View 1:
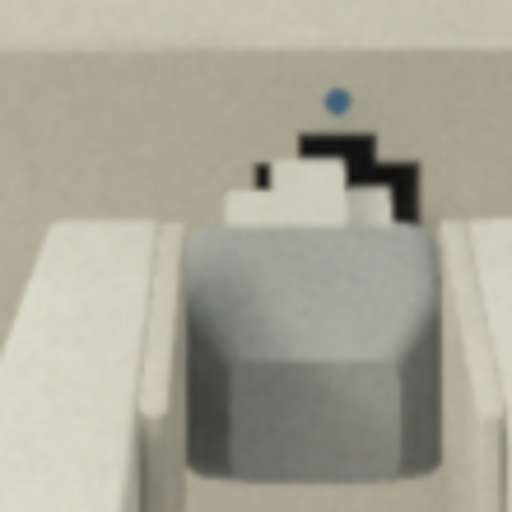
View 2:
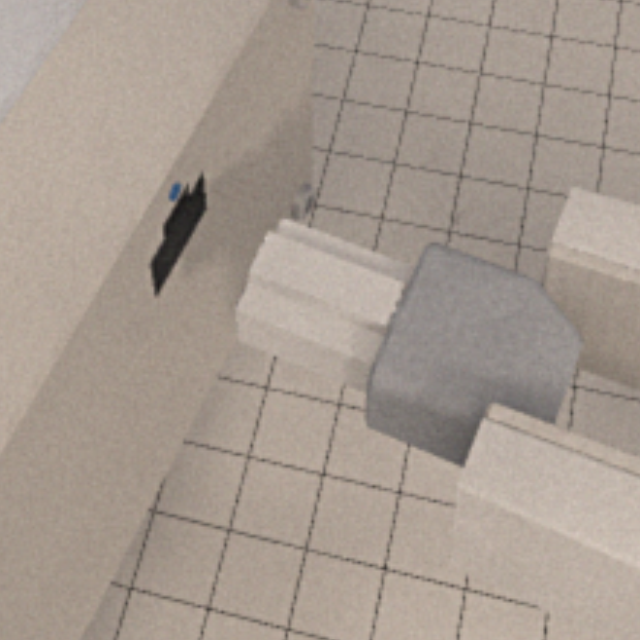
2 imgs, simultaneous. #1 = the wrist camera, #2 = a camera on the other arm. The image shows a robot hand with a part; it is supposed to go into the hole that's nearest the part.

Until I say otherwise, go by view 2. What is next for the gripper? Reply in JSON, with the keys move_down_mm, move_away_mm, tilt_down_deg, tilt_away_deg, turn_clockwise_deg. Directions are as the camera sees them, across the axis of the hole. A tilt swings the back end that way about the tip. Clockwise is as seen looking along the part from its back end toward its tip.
{"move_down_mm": -1.2, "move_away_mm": 3.0, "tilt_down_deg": 0, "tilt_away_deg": 0, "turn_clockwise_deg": 0}
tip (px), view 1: [307, 233]
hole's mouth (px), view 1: [337, 210]
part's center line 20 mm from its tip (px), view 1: [311, 343]
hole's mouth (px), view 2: [179, 234]
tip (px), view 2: [258, 278]
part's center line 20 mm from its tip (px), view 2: [443, 351]
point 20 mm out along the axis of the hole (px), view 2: [352, 302]
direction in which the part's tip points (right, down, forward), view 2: [-0.90, -0.32, 0.30]
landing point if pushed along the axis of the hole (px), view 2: [167, 241]
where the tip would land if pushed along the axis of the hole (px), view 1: [305, 182]
